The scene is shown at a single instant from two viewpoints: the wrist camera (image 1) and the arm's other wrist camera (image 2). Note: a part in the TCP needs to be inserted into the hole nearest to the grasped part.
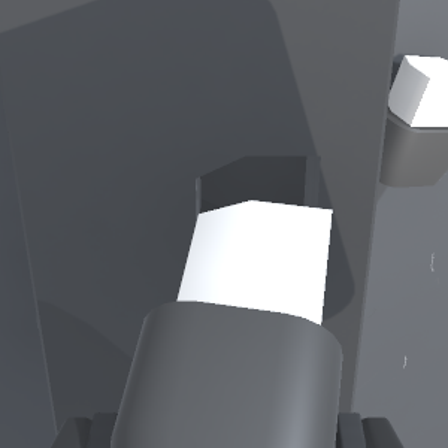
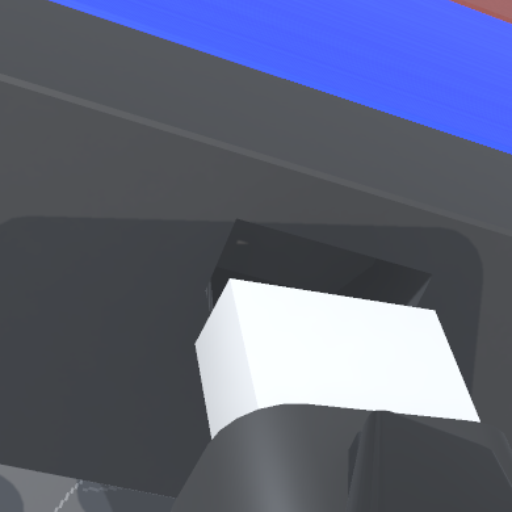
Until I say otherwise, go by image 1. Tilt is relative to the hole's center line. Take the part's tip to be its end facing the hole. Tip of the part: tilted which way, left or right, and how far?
10.2° to the right
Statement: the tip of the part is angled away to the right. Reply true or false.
true
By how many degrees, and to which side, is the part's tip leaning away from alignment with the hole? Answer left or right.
10.2 degrees, right
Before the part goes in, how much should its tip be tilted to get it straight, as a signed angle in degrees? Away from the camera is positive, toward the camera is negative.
+9.1°
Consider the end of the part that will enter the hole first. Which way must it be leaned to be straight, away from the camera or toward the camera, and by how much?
Away from the camera, 9.1°
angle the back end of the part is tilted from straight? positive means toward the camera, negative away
-9.1°
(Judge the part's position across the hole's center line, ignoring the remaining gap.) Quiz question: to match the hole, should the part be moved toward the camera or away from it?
Away from it
